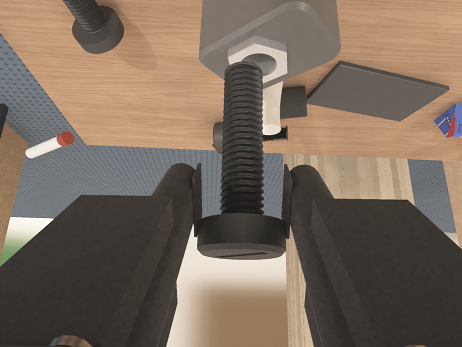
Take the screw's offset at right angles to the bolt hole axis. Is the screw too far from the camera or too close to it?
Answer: Too close to the camera, by 8.3 mm.
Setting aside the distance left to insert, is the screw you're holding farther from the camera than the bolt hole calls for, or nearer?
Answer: Nearer
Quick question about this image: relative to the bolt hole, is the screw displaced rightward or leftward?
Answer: It's displaced leftward.
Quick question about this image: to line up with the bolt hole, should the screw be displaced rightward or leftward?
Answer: It should be displaced rightward.
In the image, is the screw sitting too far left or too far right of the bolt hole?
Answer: Left
